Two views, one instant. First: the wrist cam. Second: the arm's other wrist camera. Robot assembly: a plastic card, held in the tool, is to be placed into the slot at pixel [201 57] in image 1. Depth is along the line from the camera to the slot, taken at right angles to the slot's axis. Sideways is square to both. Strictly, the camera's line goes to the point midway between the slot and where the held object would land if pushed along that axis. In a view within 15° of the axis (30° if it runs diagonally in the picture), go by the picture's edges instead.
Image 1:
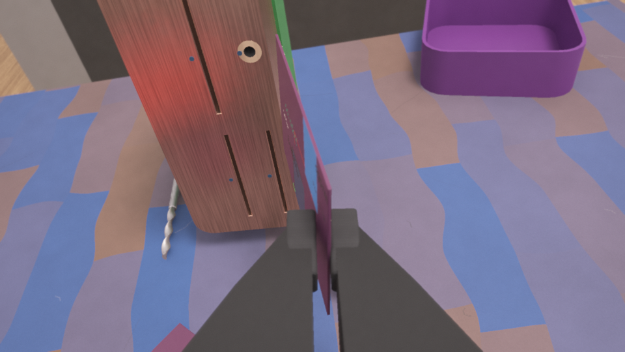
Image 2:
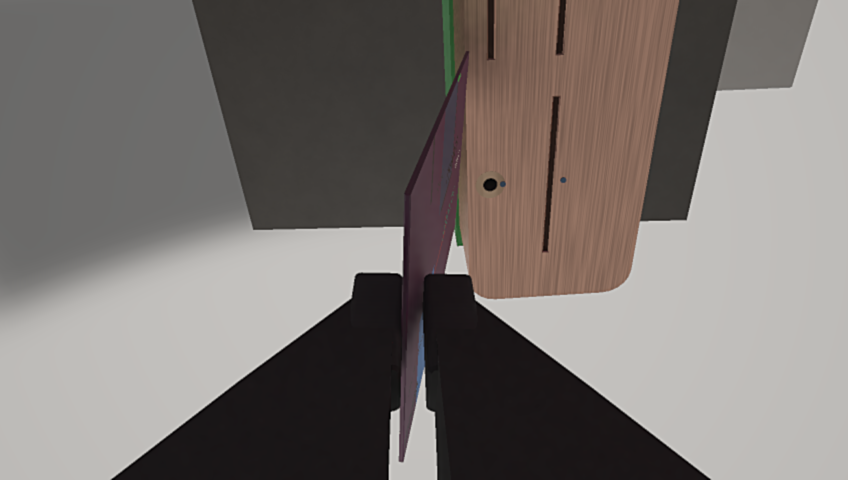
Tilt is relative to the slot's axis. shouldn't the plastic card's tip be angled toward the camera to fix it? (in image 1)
yes

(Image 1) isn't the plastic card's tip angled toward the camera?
no

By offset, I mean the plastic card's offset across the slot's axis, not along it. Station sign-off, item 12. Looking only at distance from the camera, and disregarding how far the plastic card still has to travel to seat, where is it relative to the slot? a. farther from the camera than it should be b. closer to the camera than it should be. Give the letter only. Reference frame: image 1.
a

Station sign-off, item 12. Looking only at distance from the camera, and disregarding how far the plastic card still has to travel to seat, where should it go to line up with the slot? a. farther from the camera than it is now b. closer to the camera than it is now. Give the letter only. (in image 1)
b

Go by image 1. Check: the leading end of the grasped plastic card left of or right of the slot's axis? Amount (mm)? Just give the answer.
right, 34.0 mm

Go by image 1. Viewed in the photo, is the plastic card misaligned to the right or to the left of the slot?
Right

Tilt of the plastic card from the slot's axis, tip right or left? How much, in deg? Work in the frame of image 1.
left, 10 degrees

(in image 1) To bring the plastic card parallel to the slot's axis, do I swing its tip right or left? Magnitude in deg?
right, 10 degrees

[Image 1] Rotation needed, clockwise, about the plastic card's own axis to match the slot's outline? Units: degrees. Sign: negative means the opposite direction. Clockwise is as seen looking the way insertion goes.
-6
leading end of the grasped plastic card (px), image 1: (281, 96)
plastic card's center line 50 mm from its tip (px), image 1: (304, 175)
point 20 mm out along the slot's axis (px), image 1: (193, 83)
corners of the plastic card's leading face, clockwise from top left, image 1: (275, 37), (277, 37), (285, 146), (283, 146)
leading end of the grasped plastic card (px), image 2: (460, 146)
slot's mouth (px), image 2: (550, 180)
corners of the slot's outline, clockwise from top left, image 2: (553, 99), (559, 98), (548, 250), (543, 250)
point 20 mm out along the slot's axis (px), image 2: (567, 209)
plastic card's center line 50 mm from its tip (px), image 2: (436, 232)
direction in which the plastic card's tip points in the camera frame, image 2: [0.16, -0.51, 0.85]
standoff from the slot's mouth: 8.2 mm
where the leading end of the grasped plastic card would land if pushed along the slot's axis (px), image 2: (457, 136)
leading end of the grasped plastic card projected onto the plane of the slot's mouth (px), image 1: (281, 86)

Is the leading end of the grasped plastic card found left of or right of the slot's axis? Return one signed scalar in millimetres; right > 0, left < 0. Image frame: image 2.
-21.0

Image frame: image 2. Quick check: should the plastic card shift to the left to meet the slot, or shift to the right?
It should shift to the right.
